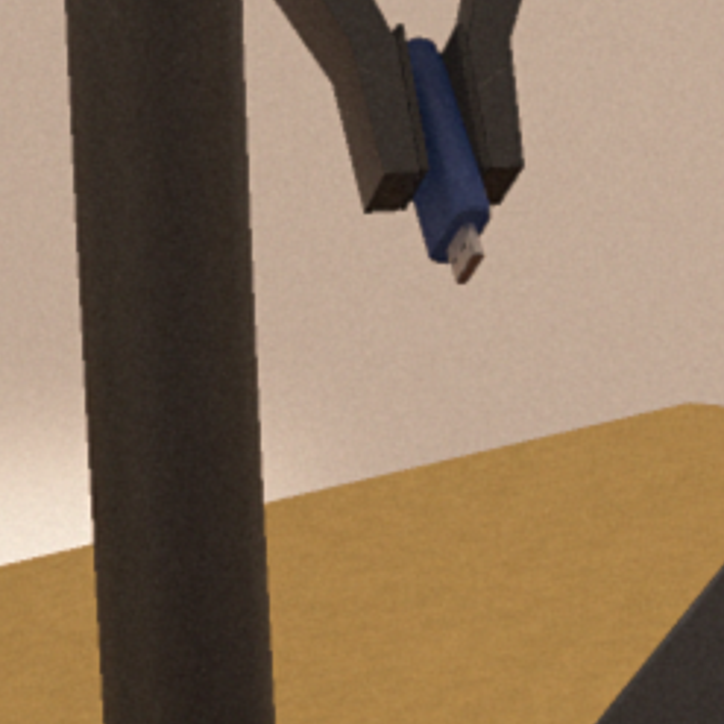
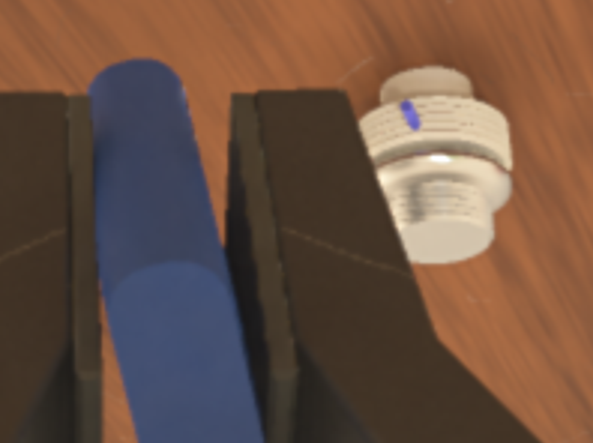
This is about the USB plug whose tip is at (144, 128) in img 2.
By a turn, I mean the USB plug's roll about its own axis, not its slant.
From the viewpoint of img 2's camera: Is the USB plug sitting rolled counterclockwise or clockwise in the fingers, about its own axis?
counterclockwise
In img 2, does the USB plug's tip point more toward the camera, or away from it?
away
